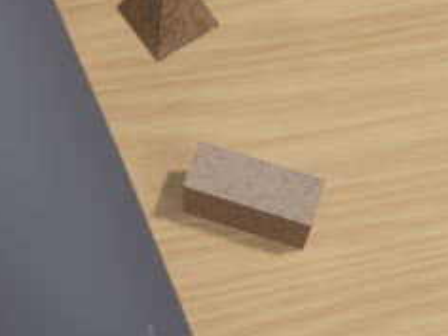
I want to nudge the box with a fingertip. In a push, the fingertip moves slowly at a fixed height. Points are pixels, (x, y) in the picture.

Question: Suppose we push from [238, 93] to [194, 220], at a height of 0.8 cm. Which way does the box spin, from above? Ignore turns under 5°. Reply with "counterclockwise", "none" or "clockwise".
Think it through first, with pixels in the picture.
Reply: In the picture, it goes mostly down.
The center of mass is at [252, 196]. Projected to the push's height, it's at [250, 204].
The push's line passes left of the center of mass.
Pushing down, left of the center of mass, turns it counterclockwise.
Answer: counterclockwise
